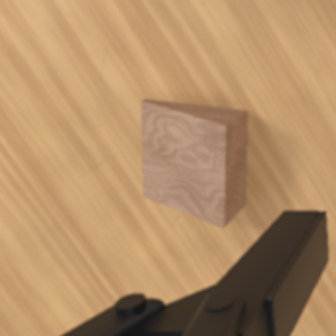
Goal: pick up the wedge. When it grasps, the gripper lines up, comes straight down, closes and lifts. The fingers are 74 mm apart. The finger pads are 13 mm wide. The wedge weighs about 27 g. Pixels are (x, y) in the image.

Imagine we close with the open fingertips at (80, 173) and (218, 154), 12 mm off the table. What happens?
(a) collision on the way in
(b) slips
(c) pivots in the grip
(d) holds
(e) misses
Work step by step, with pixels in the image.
Way in: a finger hits the wedge at (221, 174).
Answer: a
